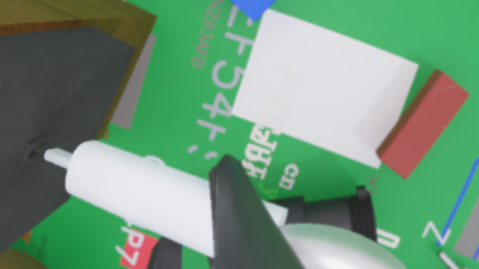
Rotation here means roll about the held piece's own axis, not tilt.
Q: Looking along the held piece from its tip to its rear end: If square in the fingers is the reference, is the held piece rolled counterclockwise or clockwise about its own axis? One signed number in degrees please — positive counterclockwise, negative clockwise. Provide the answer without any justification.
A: 1.3
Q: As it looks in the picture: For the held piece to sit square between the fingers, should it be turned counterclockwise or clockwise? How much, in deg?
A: 1.3 degrees counterclockwise
